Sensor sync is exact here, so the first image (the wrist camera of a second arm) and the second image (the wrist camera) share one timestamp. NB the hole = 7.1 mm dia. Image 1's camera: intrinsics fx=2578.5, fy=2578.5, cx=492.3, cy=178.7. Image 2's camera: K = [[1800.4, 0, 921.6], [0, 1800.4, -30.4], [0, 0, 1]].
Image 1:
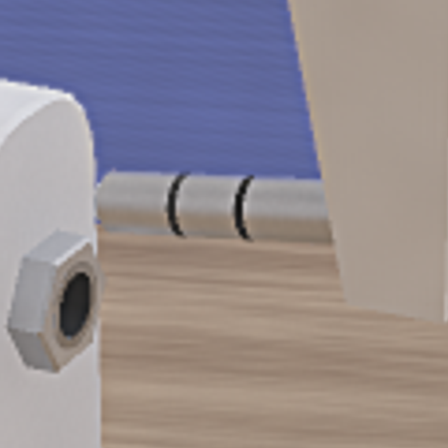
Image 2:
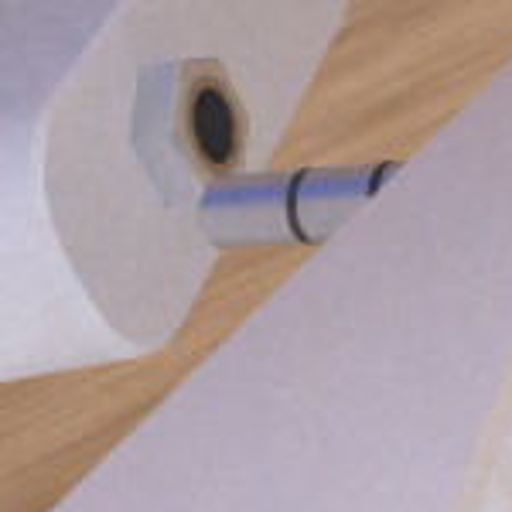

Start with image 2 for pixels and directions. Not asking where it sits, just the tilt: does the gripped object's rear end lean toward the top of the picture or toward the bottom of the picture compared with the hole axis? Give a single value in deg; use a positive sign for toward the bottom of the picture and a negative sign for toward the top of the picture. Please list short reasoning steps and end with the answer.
Tip at (213, 213)
10 mm back along its center line: (318, 205)
If it were straight, that would be at (323, 192)
The difference has a component of 11.1 px toward the bottom of the picture
At about 11.88 px/mm, that's 11.1 / 11.88 = 0.9 mm
Its rear end leans asin(0.9 / 10) = 5° that way, so its tip points toward the top of the picture
Answer: 5
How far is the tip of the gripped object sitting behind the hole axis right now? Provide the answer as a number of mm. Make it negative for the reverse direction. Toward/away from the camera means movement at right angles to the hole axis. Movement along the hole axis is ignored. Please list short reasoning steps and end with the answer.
Image 2: tip at (213, 213), hole at (213, 125)
Image 1: tip at (104, 201), hole at (75, 305)
Let g be the gap along the axis, d the offset away from image 2's camera, and s the offset downward in image 2
s ≈ 7.6 mm
In image 2 it looks -1.3 mm out along the axis: 0.88 g + 0.47 d - 0.01 s = -1.3
In image 1 it looks -10.9 mm across the axis (down is positive): 1.0 d - 0.03 s = -10.9
Solving: g = 4.3 mm, d = -10.7 mm
Answer: -10.7
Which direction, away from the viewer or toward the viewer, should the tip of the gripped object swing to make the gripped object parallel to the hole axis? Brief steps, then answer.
Tip at (213, 213)
10 mm back along its center line: (318, 205)
If it were straight, that would be at (323, 192)
The difference has a component of 6.4 px toward the viewer
At about 5.44 px/mm, that's 6.4 / 5.44 = 1.2 mm
Its rear end leans asin(1.2 / 10) = 7° that way, so its tip points away from the viewer
Answer: Toward
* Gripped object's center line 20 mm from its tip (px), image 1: (280, 209)
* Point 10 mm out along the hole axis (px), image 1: (160, 323)
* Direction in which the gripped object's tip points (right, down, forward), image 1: [-0.92, -0.04, 0.38]
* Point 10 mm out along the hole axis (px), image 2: (315, 105)
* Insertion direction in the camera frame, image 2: [-0.98, 0.19, 0.11]
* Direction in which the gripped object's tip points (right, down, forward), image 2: [-0.97, 0.10, 0.23]
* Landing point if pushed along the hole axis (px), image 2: (166, 222)
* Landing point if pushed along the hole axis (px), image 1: (67, 194)
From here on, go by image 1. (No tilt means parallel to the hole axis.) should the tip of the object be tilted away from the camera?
no
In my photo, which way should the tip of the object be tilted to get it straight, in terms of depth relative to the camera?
Toward the camera
